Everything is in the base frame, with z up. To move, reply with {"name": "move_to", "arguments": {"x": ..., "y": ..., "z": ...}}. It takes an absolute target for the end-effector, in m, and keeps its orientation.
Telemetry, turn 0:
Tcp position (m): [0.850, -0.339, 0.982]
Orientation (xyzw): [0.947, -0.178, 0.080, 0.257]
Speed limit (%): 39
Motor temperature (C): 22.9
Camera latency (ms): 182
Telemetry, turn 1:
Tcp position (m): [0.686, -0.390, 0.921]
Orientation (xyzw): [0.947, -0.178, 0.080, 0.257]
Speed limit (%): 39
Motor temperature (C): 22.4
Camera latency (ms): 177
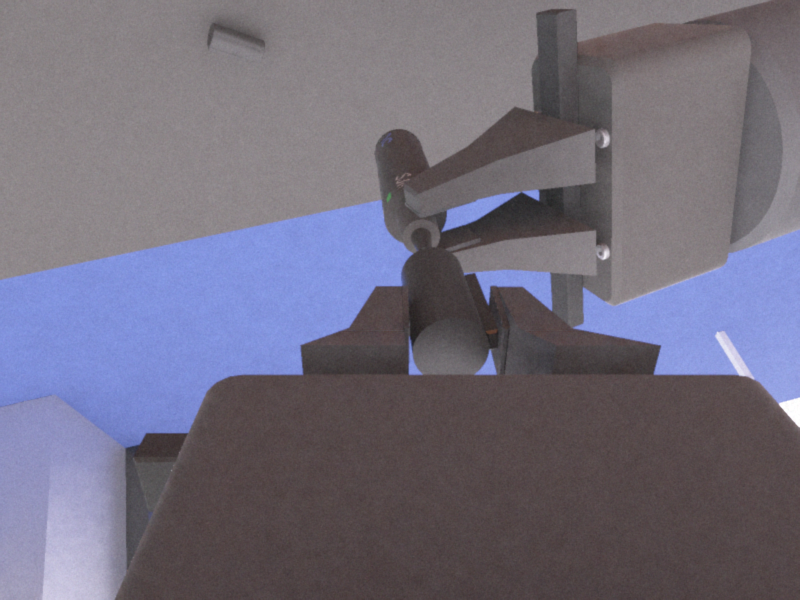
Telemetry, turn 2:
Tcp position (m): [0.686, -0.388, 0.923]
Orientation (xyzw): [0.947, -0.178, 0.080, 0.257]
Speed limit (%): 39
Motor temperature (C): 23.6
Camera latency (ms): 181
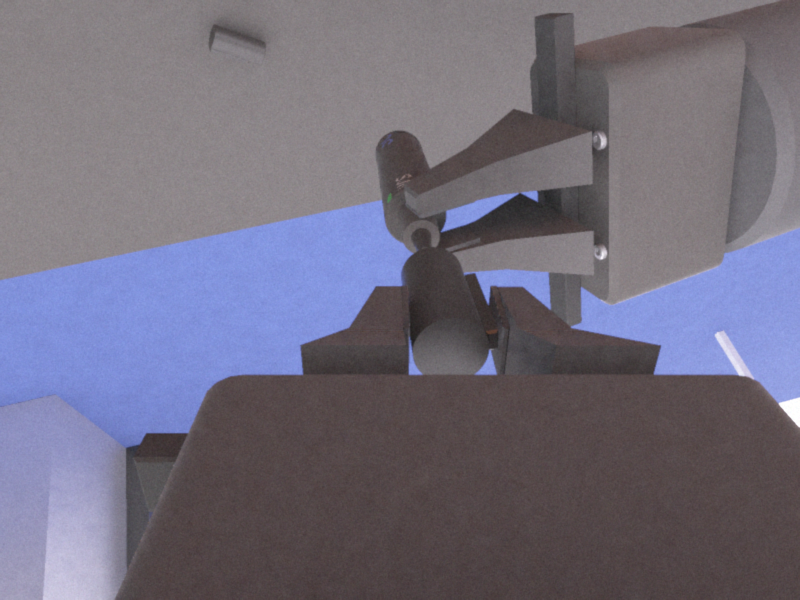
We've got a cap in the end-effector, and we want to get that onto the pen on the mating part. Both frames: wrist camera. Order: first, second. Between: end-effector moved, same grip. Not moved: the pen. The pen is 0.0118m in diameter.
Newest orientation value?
[0.947, -0.178, 0.080, 0.257]

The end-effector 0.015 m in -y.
{"name": "move_to", "arguments": {"x": 0.686, "y": -0.403, "z": 0.923}}

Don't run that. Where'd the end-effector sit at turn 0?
[0.850, -0.339, 0.982]
